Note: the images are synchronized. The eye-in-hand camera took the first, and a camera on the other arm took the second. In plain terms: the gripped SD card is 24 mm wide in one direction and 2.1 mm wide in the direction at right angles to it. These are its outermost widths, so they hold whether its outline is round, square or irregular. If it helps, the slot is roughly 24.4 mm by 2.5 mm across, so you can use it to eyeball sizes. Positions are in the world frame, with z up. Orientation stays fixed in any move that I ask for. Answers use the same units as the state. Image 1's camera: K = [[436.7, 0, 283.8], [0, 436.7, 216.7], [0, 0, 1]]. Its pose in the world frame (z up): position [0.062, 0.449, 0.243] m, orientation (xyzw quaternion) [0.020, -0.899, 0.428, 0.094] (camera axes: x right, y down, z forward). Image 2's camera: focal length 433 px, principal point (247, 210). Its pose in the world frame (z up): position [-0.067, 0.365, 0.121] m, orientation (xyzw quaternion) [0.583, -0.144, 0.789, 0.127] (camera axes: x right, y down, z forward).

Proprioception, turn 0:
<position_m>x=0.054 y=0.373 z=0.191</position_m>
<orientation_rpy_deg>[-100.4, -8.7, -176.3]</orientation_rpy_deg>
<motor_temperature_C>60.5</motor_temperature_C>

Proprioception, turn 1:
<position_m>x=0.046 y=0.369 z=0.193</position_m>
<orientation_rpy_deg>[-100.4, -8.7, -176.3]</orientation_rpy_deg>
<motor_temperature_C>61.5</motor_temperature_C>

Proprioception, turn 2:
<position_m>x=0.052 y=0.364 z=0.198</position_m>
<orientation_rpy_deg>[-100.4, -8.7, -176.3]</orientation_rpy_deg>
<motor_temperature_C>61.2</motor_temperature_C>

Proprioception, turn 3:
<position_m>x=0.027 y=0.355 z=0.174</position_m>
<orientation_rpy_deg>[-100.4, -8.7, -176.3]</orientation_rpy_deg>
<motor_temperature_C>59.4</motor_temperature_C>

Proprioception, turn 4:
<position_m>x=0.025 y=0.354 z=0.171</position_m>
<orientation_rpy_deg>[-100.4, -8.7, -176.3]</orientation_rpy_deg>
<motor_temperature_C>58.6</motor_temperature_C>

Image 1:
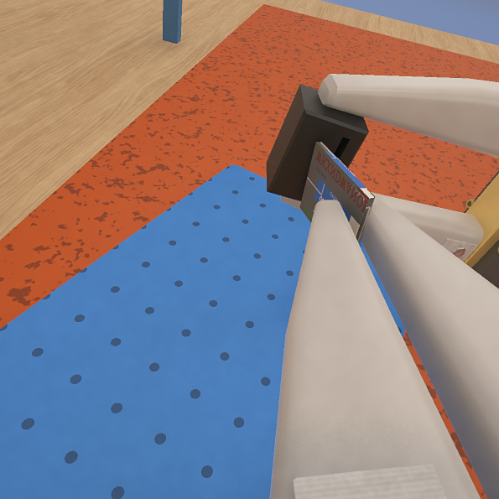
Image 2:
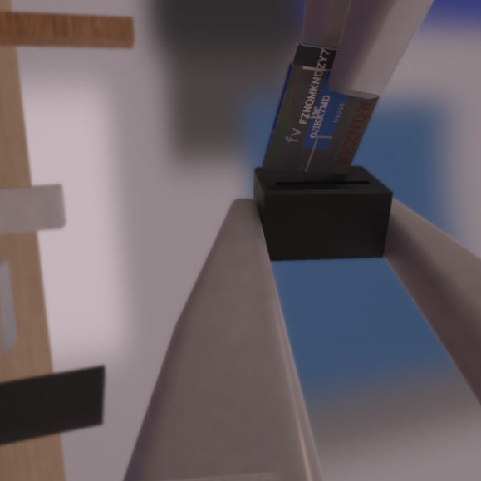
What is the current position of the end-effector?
x=0.025 y=0.354 z=0.171
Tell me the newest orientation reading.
[-100.4, -8.7, -176.3]
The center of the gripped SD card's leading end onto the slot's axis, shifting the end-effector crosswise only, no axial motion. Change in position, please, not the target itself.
x=-0.006 y=0.000 z=0.002
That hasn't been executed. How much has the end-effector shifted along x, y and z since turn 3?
x=-0.002 y=-0.001 z=-0.003
